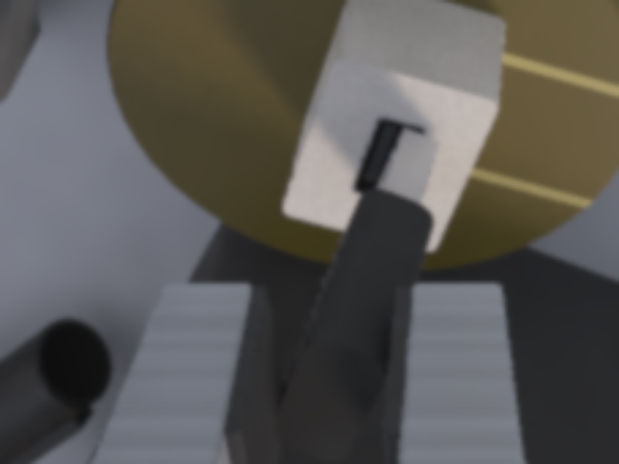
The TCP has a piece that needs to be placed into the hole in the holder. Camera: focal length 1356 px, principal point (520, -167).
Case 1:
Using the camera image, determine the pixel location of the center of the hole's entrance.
(387, 160)
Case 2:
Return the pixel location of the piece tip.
(406, 168)
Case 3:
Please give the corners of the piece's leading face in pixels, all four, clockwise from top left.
(404, 126), (441, 140), (409, 209), (373, 195)
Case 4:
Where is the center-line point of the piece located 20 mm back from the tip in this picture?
(360, 304)
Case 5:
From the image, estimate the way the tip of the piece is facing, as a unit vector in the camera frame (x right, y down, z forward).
[0.16, -0.49, 0.86]
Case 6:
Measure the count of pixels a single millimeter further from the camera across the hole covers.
6.2
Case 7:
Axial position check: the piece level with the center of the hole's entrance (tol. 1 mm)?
Yes
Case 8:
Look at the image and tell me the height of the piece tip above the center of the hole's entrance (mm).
0.4
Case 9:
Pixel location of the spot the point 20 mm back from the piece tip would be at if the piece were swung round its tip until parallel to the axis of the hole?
(383, 313)
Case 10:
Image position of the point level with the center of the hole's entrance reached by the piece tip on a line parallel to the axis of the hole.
(407, 166)
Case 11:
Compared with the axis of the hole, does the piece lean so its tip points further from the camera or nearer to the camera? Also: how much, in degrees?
1 degree further
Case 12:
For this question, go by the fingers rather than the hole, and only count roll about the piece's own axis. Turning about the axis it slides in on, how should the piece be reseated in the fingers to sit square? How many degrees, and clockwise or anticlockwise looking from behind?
20 degrees anticlockwise
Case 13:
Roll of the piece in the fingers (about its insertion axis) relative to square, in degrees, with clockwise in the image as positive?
20°
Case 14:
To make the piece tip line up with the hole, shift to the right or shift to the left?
Left
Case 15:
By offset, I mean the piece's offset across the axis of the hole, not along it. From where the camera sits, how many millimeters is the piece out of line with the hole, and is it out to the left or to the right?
2.4 mm, to the right
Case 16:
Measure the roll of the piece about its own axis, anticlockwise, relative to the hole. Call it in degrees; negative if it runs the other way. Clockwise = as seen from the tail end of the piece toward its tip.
-1
